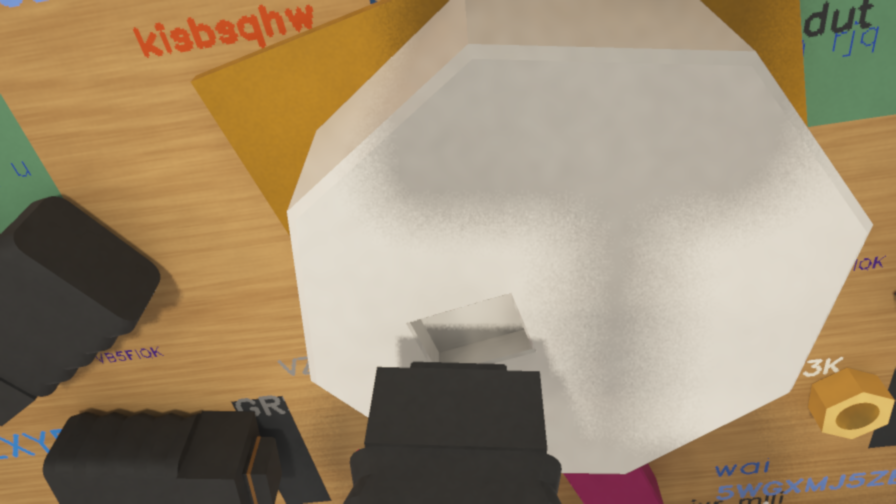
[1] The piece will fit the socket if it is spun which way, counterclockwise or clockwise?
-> counterclockwise
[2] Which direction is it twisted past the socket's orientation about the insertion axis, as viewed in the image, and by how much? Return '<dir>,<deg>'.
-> clockwise,21
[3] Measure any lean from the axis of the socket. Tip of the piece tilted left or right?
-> Right
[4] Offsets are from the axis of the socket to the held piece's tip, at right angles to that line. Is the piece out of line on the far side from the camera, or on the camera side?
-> On the far side from the camera, 4 mm.
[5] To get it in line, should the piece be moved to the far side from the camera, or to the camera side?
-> To the camera side, 4 mm.
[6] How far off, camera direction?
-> 4 mm too far from the camera.
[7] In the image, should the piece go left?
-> No
